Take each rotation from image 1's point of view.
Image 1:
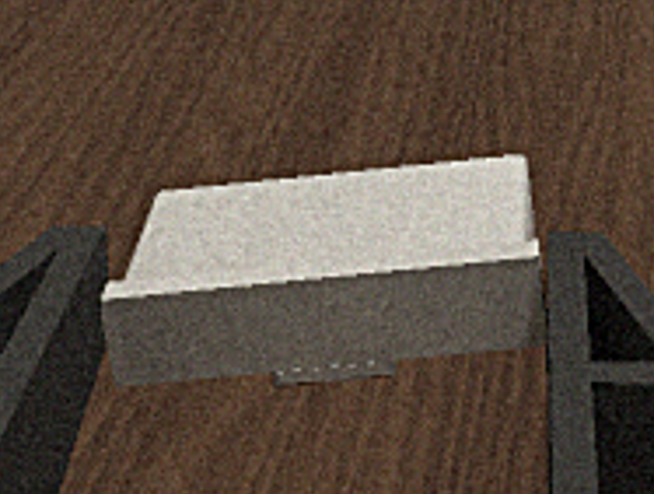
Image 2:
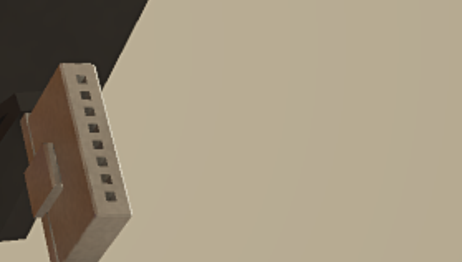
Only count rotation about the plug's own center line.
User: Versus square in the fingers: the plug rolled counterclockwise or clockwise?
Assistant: counterclockwise
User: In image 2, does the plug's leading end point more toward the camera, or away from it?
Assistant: toward
